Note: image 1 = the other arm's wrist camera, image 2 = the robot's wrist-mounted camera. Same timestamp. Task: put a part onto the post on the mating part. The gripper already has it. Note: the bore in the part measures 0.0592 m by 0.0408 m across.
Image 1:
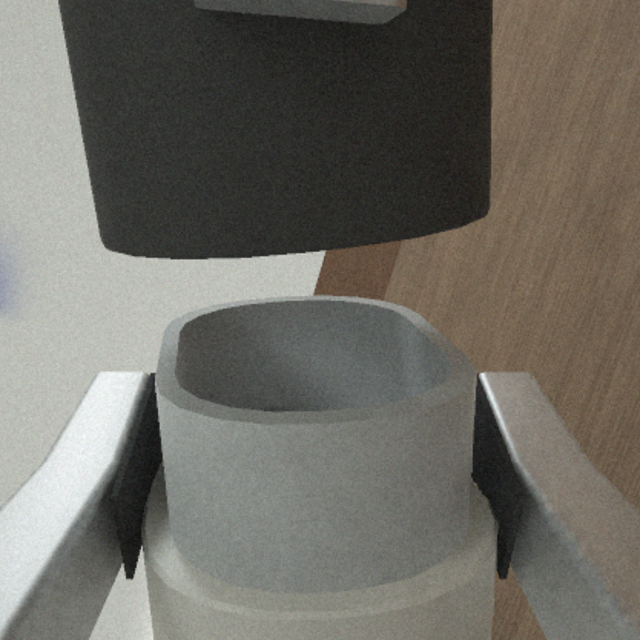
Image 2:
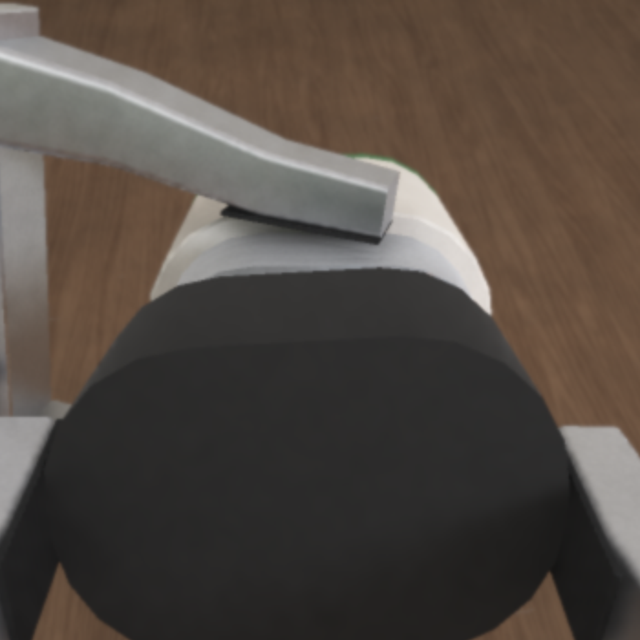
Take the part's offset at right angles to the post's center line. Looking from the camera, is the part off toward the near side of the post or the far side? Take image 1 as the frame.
Near side

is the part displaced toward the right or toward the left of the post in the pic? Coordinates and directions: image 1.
toward the left

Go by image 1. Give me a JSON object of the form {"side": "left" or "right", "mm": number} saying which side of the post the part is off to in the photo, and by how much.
{"side": "left", "mm": 2}

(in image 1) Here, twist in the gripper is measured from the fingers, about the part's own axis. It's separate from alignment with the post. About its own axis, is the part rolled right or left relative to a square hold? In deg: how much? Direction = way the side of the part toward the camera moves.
right, 4.8 degrees

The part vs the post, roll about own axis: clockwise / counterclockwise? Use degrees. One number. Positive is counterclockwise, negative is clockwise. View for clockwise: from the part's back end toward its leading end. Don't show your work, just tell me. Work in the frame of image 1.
3.0

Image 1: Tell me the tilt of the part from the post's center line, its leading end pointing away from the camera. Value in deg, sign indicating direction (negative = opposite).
1.0

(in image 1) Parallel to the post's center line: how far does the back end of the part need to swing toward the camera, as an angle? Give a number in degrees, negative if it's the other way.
-1.0

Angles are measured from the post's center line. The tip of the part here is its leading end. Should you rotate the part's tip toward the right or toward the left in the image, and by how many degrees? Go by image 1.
Toward the left, 2.9°

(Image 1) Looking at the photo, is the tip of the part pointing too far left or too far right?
It's pointing too far right.

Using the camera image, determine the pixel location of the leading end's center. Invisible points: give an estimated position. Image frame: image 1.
[280, 210]

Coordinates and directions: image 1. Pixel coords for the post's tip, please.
[303, 342]

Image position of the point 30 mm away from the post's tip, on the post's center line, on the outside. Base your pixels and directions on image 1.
[296, 113]

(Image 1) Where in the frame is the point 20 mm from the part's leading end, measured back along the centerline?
[265, 37]

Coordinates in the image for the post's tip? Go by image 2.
[322, 378]

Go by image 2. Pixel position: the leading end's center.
[308, 412]

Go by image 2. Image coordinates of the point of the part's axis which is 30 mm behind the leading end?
[306, 512]

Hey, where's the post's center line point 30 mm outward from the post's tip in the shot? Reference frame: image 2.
[327, 466]

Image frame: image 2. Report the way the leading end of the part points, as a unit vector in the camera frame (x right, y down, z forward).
[0.00, -0.42, 0.91]

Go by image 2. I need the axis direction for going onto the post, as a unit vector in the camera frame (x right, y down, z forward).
[-0.01, -0.47, 0.88]

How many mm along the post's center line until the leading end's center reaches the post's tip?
18 mm

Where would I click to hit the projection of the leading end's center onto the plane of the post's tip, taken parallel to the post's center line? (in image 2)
[307, 364]

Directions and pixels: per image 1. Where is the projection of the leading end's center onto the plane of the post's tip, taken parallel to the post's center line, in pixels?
[285, 349]
